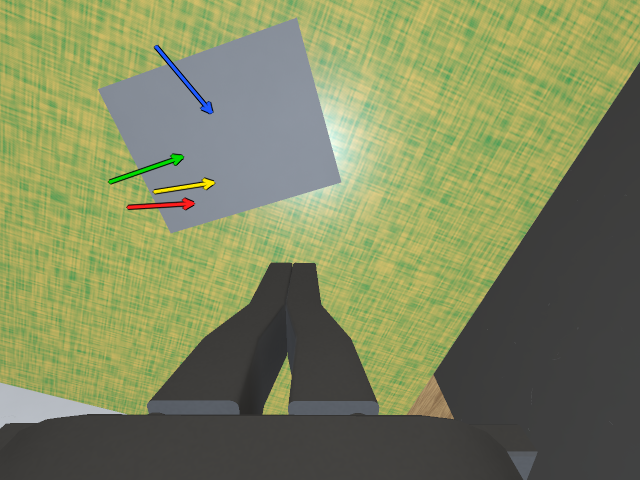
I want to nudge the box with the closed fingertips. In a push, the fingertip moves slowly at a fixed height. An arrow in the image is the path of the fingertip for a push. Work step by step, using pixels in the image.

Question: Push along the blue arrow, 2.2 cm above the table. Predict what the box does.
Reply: Center of mass: (234, 137)
Path: (156, 46) to (210, 111)
Looking along the push, its line passes 0.2 cm right of the center of mass.
That leaves almost no lever to turn it.
Answer: It slides along with almost no turn.
